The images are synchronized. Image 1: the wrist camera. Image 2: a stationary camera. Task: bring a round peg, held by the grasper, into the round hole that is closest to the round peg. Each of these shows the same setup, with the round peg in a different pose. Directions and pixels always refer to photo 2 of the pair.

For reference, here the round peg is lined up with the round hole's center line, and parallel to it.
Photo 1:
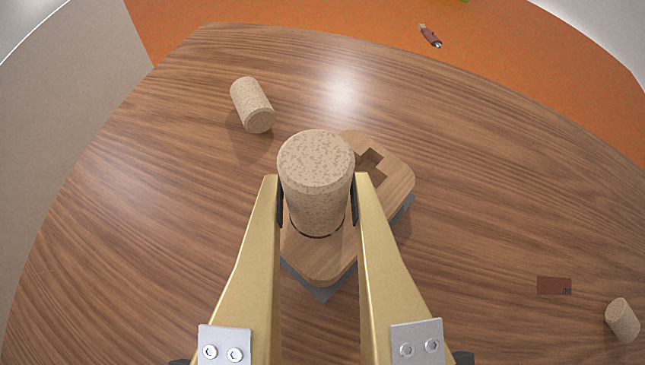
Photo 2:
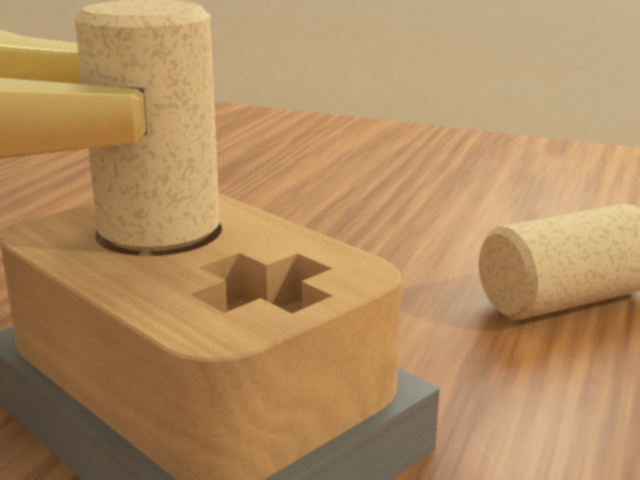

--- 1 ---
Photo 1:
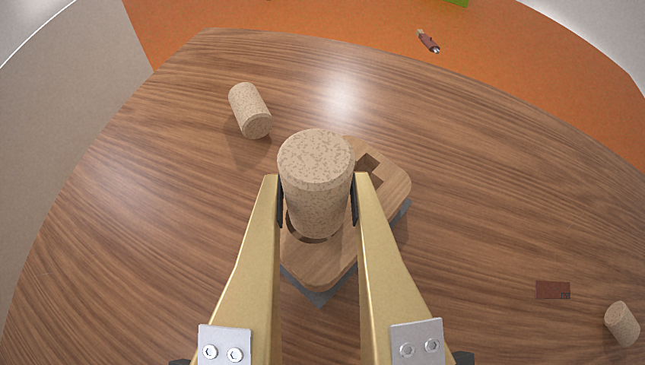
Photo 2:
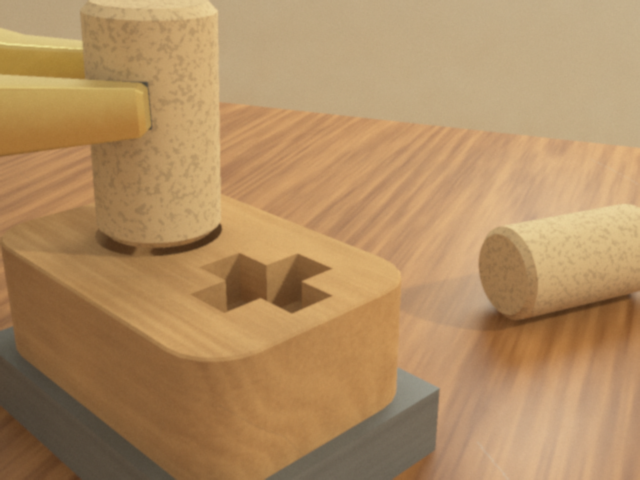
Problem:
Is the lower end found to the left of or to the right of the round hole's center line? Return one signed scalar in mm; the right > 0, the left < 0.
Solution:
0
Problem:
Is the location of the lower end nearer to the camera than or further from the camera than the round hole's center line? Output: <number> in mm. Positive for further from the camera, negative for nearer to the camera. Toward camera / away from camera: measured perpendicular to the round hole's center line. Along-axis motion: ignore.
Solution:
-2
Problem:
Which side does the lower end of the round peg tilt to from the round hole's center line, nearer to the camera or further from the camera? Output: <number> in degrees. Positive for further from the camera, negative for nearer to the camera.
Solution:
1
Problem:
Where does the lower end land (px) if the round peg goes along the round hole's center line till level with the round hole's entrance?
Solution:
(160, 234)
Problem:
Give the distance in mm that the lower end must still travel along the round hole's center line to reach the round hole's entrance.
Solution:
2 mm

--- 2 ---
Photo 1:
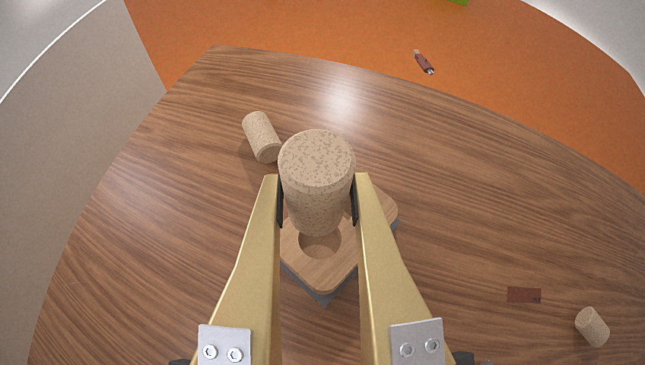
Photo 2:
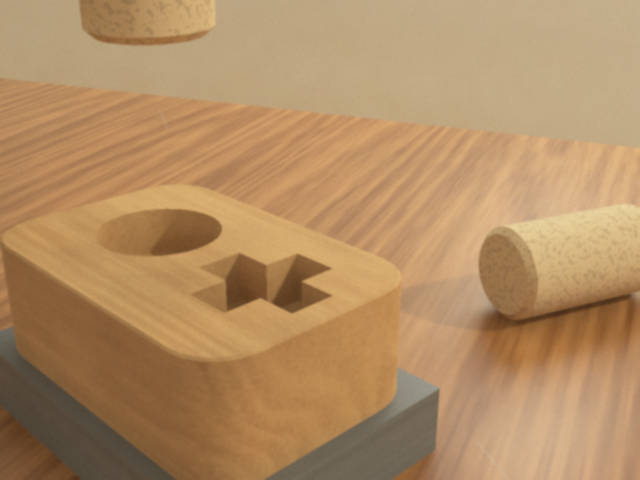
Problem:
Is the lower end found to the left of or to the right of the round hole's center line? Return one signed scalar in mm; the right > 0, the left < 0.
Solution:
1
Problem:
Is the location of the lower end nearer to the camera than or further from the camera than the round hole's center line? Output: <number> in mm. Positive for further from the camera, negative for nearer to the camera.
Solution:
2
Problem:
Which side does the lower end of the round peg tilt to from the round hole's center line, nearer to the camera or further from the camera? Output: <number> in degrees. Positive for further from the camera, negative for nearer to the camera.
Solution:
1
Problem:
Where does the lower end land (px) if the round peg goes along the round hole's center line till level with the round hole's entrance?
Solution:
(164, 227)
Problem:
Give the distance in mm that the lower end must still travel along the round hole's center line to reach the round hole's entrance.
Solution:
46 mm

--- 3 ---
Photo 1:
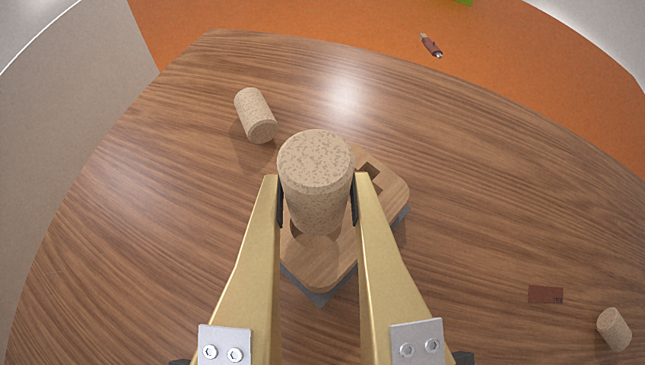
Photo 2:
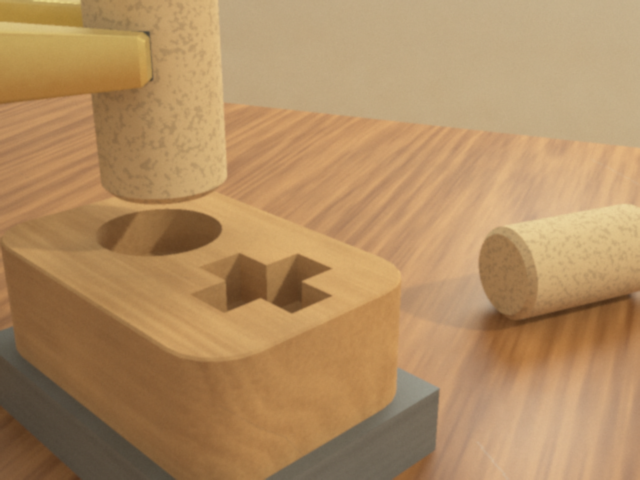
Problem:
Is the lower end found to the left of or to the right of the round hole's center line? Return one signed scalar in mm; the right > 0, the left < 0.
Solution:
2
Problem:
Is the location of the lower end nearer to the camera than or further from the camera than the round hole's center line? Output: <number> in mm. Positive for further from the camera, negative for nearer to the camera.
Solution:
-1
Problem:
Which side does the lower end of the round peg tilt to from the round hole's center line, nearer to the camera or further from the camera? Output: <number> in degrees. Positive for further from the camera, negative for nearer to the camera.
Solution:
0
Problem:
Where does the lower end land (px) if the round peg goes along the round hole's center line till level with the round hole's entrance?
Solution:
(168, 232)
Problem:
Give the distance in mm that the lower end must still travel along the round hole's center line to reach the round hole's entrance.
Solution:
12 mm
